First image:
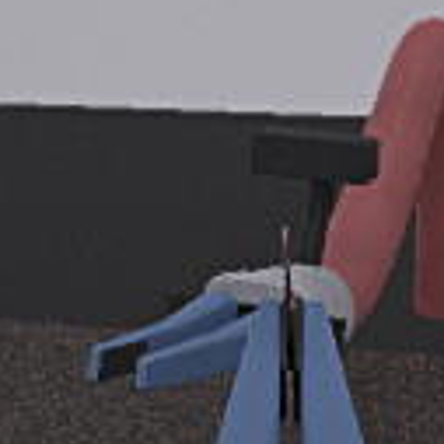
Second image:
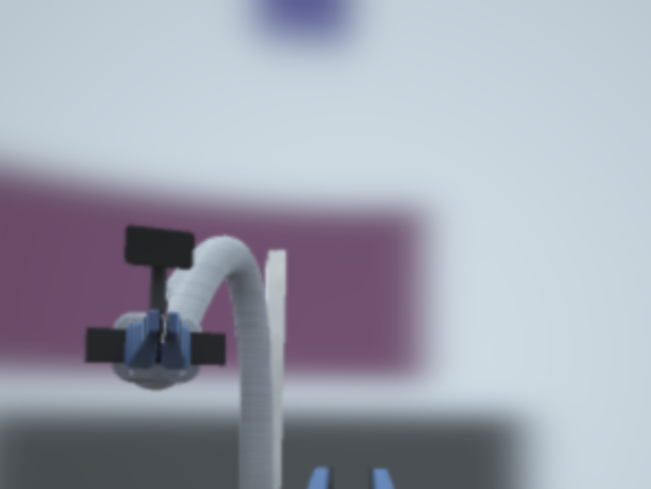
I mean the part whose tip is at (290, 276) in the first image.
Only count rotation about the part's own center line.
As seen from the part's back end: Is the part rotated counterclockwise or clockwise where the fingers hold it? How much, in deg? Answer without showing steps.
6.6 degrees counterclockwise
